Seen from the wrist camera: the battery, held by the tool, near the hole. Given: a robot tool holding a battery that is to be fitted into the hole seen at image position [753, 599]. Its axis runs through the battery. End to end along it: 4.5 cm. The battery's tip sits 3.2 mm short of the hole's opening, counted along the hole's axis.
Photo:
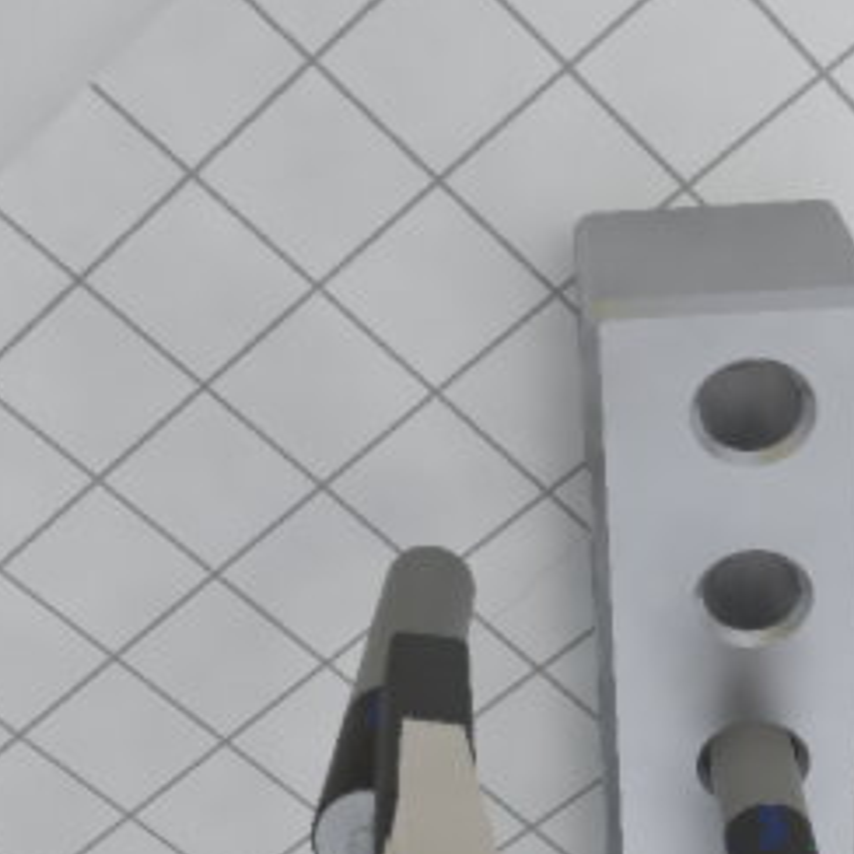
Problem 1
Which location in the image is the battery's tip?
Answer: (430, 586)
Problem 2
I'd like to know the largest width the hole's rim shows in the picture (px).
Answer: 100 px
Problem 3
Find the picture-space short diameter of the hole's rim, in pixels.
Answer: 79 px
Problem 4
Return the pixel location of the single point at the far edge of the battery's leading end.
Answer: (434, 627)
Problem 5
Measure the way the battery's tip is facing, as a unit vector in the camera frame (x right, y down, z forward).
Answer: [0.08, -0.16, 0.98]
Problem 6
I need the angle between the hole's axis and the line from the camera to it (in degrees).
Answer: 41°
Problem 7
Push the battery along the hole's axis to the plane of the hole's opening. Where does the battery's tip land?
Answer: (431, 568)
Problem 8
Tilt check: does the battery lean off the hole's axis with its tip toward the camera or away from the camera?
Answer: away
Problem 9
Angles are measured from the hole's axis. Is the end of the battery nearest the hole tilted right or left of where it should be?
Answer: right
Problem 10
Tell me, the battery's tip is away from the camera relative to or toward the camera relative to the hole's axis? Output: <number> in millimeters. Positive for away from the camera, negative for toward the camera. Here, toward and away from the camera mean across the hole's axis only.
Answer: -8
